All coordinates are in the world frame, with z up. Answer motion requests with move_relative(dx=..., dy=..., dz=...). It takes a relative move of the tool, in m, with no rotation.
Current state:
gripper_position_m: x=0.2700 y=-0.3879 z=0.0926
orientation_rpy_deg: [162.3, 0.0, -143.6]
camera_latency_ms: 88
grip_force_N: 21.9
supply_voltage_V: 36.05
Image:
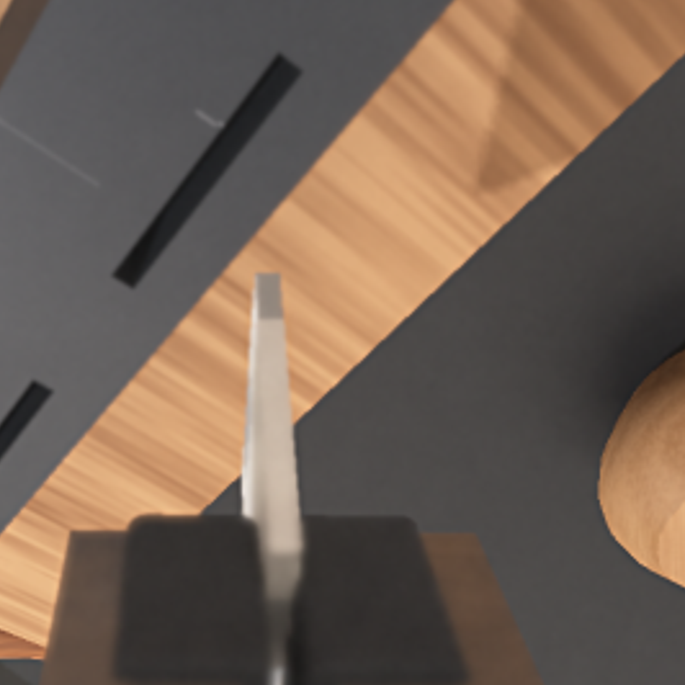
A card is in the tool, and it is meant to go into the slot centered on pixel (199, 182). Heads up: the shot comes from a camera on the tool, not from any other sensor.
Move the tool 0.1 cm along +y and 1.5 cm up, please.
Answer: move_relative(dx=0.0000, dy=0.0010, dz=0.0150)
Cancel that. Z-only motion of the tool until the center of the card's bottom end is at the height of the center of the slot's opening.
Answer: move_relative(dx=0.0000, dy=0.0000, dz=-0.0066)
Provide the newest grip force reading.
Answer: 21.9 N
